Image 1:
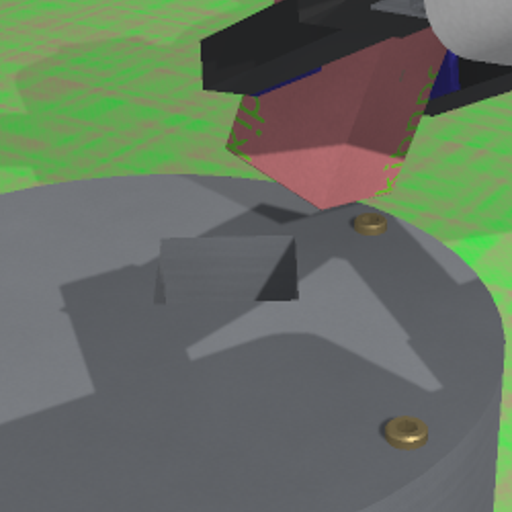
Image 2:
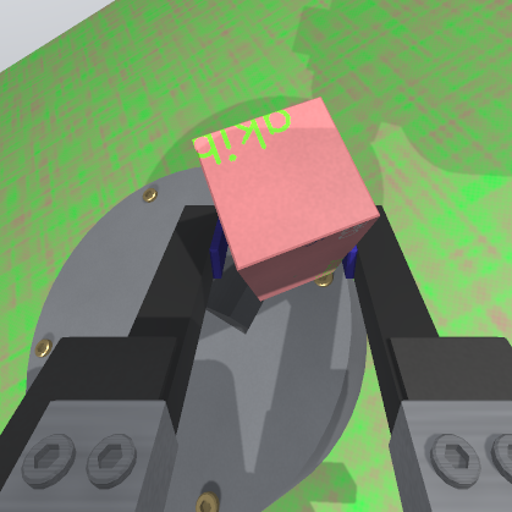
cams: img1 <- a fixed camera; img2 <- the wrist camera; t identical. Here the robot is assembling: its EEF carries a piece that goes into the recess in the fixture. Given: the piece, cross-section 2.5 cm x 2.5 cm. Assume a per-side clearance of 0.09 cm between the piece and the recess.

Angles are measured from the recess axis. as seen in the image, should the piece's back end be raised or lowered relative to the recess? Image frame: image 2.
it should be raised.
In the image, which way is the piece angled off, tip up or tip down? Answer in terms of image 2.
Tip up
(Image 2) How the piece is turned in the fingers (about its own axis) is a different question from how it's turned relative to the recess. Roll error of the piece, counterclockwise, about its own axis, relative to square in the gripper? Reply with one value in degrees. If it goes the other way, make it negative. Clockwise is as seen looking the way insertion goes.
21.2
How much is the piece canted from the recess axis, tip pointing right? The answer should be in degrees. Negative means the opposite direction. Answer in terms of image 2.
-17.2
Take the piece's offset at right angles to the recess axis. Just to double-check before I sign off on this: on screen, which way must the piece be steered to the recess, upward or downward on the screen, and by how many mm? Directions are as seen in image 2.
Downward, 5.5 mm
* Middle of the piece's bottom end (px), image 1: (309, 172)
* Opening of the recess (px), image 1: (227, 268)
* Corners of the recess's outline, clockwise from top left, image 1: (161, 238), (294, 235), (299, 300), (153, 304)
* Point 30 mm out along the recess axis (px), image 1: (220, 123)
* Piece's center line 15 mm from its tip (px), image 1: (334, 104)
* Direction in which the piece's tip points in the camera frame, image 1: [-0.34, 0.84, 0.43]
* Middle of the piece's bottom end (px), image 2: (283, 250)
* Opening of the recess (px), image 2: (235, 282)
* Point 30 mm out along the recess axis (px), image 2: (194, 256)
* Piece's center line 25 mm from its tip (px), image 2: (282, 231)
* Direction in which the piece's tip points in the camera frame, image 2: [0.00, 0.33, 0.94]
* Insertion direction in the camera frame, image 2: [0.30, 0.45, 0.84]
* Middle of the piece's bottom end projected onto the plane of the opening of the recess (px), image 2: (293, 262)
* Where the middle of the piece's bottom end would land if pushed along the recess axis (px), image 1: (310, 229)
